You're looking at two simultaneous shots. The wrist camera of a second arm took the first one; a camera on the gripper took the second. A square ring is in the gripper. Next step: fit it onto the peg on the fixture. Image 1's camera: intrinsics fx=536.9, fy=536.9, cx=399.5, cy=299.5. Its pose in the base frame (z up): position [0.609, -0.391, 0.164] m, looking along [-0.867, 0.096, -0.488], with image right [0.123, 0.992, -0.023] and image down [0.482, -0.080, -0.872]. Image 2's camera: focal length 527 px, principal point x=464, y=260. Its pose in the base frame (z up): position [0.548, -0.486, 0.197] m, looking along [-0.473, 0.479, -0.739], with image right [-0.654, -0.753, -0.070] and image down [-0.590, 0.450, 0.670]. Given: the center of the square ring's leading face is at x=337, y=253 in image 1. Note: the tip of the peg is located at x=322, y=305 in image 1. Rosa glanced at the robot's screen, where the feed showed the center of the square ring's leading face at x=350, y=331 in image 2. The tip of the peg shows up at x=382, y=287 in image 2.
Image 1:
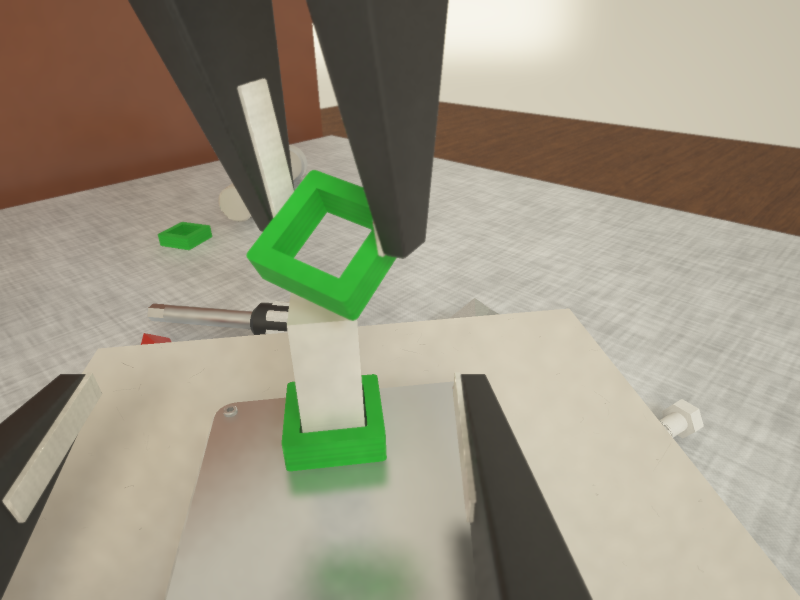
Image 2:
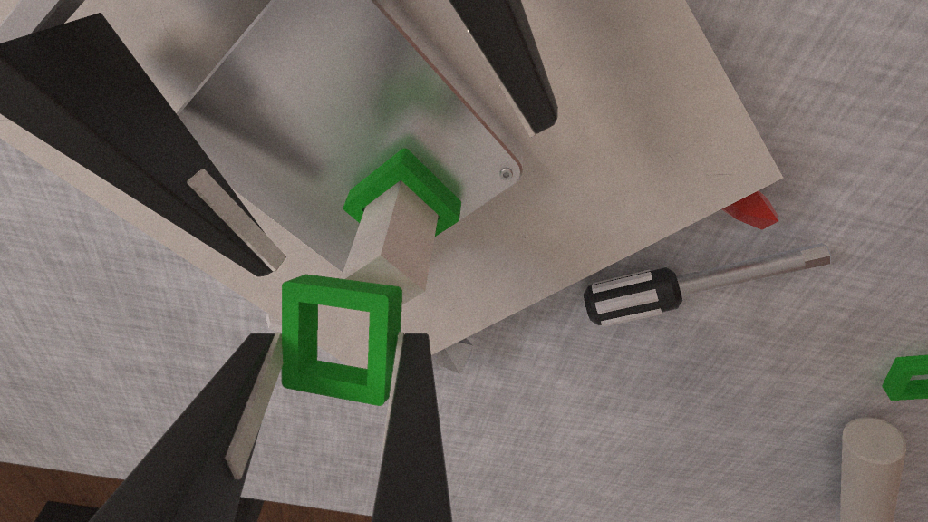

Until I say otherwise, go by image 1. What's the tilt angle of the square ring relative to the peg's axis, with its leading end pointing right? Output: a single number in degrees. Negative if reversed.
12.2
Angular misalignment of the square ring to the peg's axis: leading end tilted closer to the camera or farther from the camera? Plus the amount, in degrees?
31.1° farther
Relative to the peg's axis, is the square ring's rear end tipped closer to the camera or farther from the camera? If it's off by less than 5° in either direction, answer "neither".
closer
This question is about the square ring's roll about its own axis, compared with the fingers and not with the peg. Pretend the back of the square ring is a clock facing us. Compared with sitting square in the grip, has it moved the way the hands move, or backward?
It has moved the way the hands move, 4.1°.
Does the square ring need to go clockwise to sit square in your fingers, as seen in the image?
No
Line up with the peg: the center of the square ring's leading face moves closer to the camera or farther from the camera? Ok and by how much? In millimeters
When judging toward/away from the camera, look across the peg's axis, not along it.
2.7 mm farther
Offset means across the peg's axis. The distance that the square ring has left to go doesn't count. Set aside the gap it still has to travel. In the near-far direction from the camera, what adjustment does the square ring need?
Move it farther from the camera.
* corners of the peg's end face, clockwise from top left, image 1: x=290, y=292, x=353, y=287, x=357, y=319, x=286, y=325
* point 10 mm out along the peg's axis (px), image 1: x=318, y=269
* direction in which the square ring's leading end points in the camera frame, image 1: [0.15, 0.47, 0.87]
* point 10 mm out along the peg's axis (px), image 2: x=374, y=314
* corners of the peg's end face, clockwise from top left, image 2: x=339, y=283, x=380, y=255, x=425, y=291, x=383, y=316
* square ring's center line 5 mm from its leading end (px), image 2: x=341, y=338
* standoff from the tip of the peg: 15.0 mm
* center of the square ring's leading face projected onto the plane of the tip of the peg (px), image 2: x=362, y=289
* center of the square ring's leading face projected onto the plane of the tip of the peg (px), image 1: x=342, y=308
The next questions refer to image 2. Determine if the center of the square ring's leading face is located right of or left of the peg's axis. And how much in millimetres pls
4.8 mm left
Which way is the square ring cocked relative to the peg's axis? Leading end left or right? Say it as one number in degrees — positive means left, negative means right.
-19.4
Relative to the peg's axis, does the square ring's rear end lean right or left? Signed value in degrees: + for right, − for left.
-19.4
